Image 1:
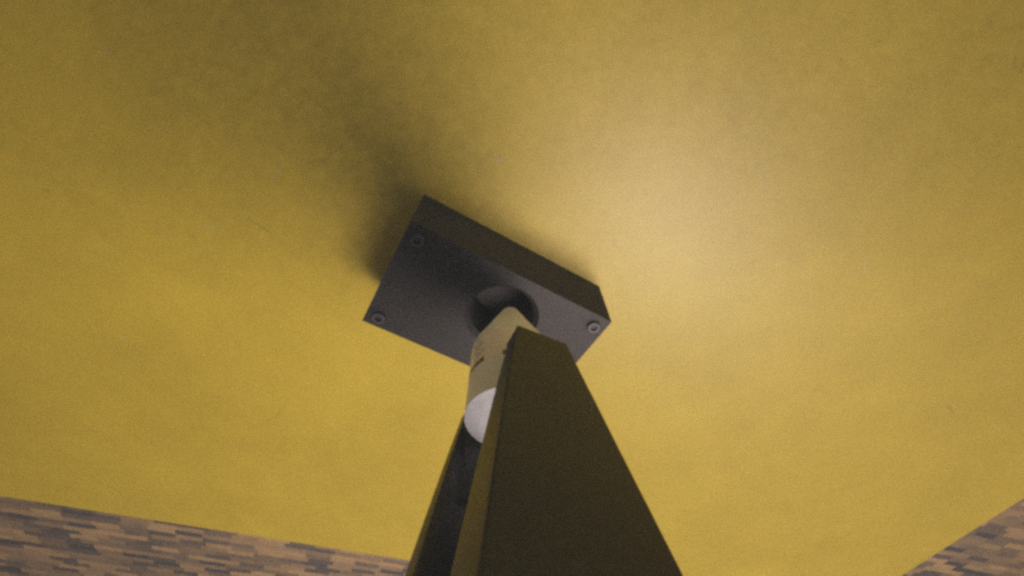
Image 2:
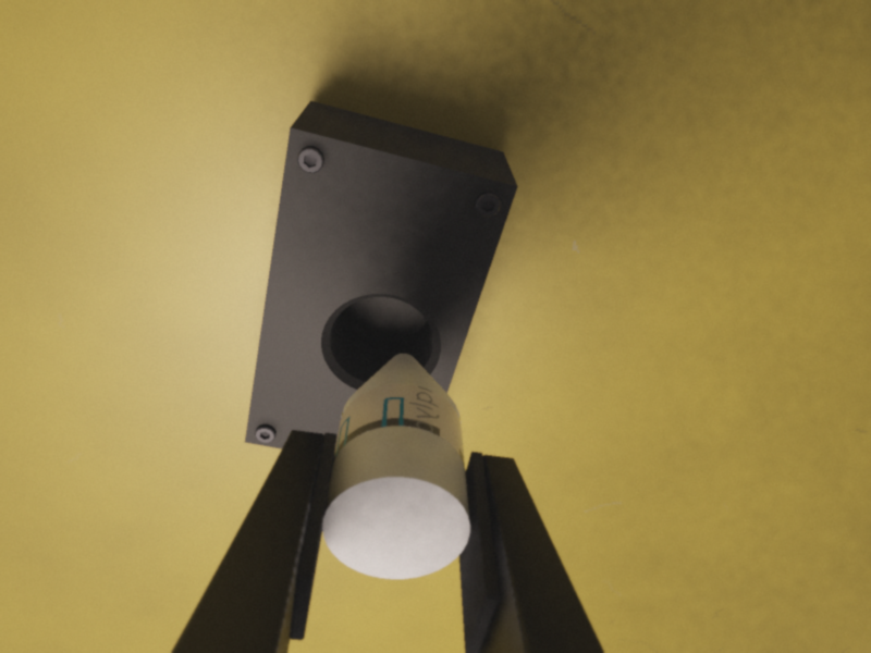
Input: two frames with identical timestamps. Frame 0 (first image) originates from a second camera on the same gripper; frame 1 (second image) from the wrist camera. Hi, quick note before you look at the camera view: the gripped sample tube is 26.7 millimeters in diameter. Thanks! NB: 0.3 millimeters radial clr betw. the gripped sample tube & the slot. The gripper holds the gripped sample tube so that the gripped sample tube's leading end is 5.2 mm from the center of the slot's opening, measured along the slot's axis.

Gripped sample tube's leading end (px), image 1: [510, 313]
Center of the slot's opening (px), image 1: [501, 316]
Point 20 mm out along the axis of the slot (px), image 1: [500, 347]
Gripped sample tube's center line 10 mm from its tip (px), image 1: [510, 329]
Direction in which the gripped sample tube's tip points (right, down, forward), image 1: [0.00, -0.52, 0.86]
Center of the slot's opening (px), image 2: [381, 346]
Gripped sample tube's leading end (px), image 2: [403, 364]
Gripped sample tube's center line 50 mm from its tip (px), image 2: [397, 515]
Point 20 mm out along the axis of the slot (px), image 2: [376, 392]
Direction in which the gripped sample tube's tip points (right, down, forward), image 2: [-0.02, -0.51, 0.86]
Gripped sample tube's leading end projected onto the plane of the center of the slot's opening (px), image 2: [404, 353]
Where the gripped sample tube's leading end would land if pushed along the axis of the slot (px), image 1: [510, 306]
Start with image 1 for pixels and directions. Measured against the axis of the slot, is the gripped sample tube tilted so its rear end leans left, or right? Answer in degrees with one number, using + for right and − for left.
0
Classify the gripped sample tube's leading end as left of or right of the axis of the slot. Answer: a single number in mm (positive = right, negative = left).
3.5
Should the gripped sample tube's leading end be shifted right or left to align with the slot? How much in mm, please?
Left, 3.5 mm
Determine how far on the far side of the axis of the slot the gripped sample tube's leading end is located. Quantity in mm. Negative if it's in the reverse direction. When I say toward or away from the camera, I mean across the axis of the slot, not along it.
-5.2
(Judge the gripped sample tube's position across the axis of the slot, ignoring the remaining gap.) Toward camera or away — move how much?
5.2 mm away from the camera.
